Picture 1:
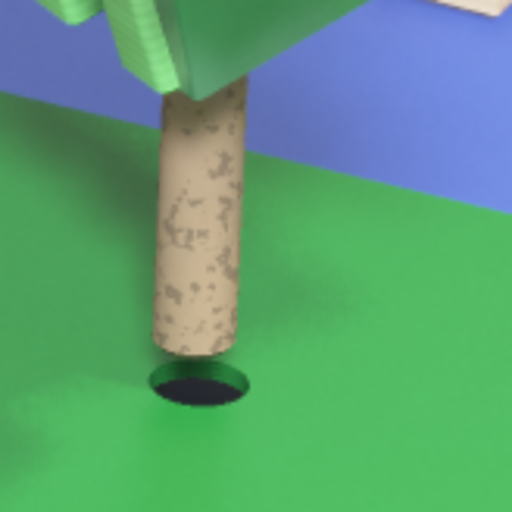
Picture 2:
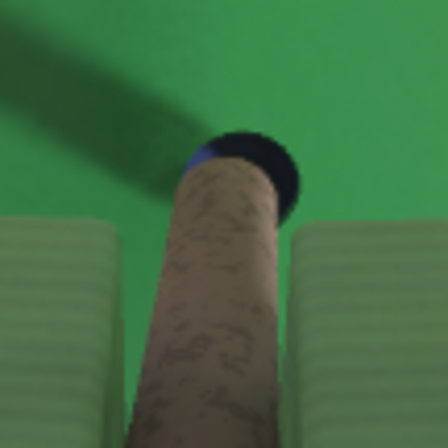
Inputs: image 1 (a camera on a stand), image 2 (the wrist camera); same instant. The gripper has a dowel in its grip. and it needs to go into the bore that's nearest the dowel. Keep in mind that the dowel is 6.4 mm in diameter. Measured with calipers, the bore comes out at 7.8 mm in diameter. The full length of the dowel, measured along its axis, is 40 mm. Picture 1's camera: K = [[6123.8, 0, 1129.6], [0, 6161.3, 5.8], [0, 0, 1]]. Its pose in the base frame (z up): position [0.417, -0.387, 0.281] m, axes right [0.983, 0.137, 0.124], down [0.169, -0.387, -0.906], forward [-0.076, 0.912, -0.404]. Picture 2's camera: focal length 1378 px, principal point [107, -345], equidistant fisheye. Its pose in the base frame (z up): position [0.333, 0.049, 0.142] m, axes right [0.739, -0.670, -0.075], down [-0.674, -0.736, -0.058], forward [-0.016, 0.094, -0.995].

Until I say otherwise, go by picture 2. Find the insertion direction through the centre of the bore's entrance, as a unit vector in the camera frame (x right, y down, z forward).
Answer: [0.08, 0.06, 1.00]
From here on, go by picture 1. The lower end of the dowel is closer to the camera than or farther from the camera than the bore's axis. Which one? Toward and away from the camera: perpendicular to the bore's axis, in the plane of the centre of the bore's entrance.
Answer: farther
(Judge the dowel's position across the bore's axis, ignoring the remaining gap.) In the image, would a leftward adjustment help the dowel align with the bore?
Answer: No
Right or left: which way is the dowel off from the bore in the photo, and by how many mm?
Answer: Left, 0.6 mm
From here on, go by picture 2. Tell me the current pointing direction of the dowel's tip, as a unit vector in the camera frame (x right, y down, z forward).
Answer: [0.11, 0.05, 0.99]
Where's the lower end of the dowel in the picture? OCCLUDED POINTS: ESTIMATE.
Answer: [225, 200]
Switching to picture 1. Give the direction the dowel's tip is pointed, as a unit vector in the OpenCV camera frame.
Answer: [-0.10, 0.92, 0.38]
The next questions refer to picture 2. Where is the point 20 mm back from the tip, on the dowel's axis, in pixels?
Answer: [214, 330]
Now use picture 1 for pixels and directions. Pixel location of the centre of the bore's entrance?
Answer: [199, 382]
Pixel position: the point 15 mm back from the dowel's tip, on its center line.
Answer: [201, 167]
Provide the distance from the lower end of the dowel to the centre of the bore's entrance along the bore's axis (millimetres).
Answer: 2.8
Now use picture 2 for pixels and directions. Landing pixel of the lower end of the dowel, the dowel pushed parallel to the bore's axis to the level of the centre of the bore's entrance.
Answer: [225, 186]
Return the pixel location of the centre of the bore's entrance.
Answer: [241, 186]
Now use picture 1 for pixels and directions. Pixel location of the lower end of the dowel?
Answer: [193, 344]
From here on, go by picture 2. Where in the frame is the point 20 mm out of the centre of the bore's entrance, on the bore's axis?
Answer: [248, 306]
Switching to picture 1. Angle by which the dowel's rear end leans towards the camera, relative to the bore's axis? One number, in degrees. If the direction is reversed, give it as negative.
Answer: -1
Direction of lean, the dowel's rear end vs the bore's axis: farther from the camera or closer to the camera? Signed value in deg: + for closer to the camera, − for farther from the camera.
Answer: -1
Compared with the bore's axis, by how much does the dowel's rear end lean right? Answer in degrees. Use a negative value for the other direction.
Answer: -1
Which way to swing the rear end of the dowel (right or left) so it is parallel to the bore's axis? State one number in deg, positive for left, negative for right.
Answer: -1
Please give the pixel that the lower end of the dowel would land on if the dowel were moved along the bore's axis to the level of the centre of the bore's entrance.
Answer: [191, 376]
